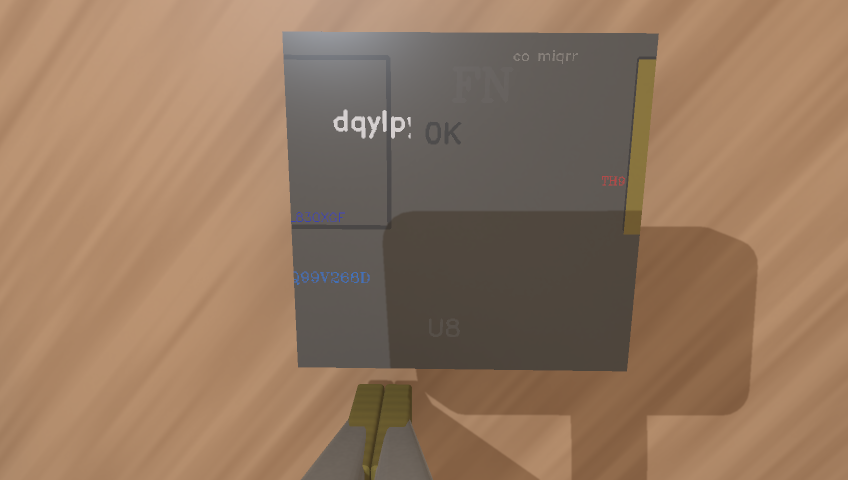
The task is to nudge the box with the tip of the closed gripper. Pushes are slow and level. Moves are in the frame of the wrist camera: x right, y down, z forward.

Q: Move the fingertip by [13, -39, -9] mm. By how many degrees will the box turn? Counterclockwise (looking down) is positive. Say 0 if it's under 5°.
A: 0
